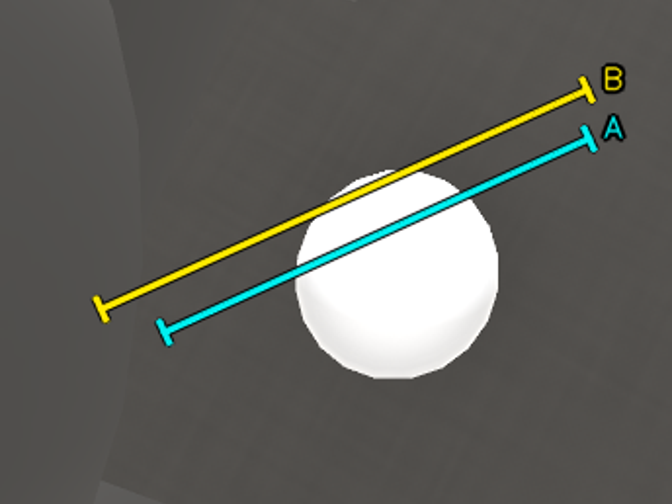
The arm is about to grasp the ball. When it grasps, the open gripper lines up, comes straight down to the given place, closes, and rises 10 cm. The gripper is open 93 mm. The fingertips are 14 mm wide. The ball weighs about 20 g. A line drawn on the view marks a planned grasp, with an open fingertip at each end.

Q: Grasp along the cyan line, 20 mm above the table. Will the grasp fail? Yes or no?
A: No
